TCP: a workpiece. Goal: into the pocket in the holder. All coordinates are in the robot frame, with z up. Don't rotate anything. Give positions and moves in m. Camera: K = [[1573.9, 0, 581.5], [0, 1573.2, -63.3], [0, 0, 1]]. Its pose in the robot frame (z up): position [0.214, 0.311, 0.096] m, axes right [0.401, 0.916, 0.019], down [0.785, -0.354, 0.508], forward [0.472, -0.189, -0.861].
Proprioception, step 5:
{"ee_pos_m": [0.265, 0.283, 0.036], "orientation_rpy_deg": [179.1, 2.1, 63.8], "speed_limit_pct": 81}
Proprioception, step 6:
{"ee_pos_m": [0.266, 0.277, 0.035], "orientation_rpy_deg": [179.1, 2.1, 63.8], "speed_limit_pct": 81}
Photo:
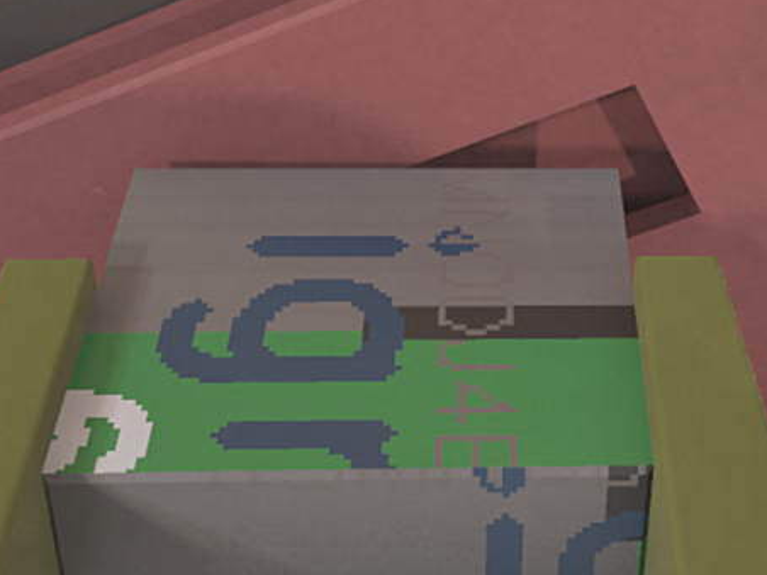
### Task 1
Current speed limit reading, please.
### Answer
81%

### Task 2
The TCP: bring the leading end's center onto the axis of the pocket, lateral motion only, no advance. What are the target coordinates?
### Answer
[0.269, 0.280, 0.035]
